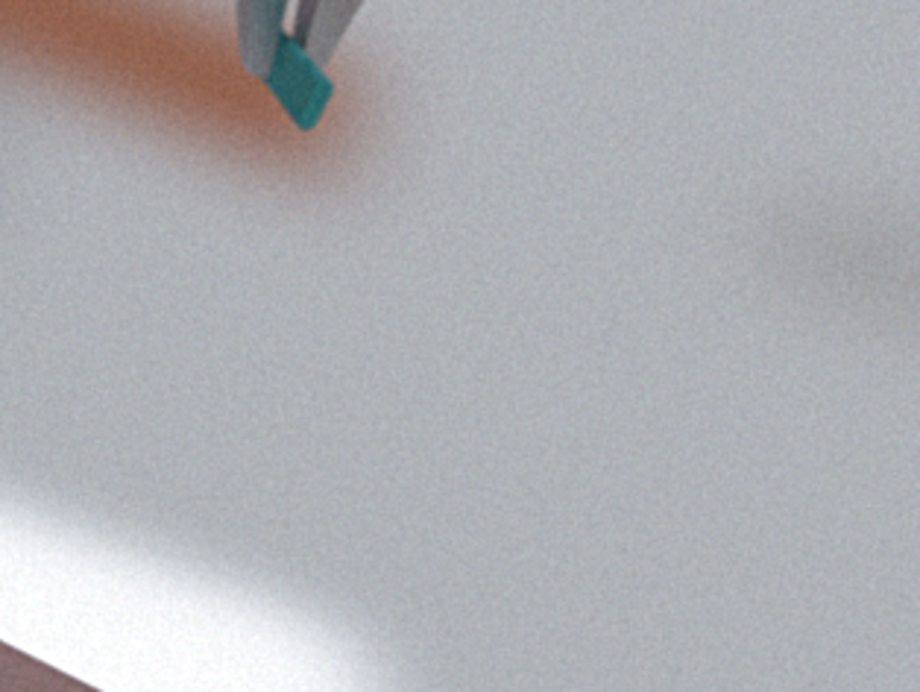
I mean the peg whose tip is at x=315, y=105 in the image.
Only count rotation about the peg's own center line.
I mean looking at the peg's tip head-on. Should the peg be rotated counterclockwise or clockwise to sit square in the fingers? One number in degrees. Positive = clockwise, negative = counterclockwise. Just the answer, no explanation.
-14.7

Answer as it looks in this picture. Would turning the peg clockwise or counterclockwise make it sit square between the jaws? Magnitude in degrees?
14.7 deg counterclockwise

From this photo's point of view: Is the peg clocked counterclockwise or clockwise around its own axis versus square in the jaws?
clockwise

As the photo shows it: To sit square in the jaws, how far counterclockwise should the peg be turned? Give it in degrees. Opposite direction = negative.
14.7
